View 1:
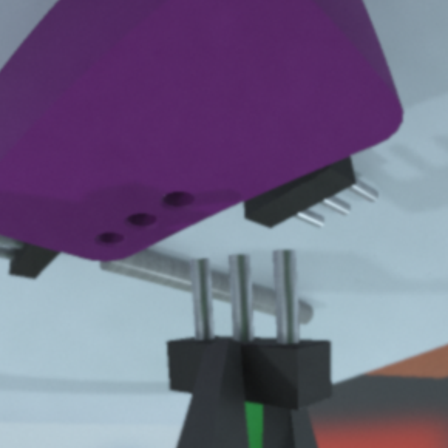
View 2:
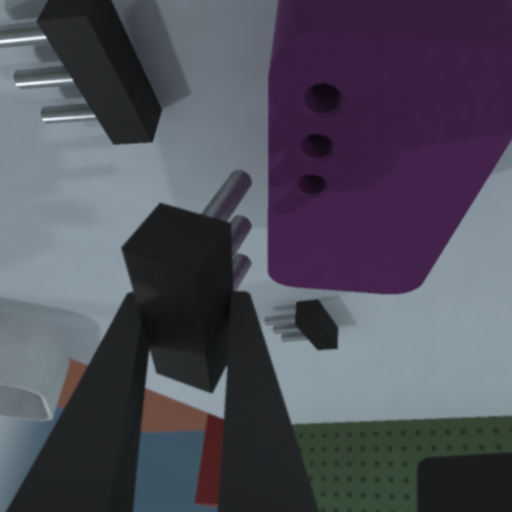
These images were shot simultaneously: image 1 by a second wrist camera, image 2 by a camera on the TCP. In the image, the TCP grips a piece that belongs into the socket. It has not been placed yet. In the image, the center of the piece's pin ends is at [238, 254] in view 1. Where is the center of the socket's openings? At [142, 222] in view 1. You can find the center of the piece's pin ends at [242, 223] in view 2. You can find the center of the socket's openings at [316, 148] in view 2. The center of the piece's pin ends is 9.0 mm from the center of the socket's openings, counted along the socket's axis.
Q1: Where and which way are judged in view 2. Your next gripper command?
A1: Tilt the piece's rear end 17° right and 12° to the far side, pivoting on its leading end. Move the piece 14.0 mm right and 16.1 mm to the near side. Then push it straight in.

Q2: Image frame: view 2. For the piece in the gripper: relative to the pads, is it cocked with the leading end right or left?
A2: right
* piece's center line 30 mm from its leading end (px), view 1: [245, 389]
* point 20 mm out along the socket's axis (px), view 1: [141, 304]
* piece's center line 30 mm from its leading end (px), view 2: [175, 327]
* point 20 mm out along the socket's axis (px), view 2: [312, 230]
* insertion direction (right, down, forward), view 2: [0.07, -0.86, 0.51]
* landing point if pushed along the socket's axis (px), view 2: [246, 191]
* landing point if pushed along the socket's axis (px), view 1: [236, 219]
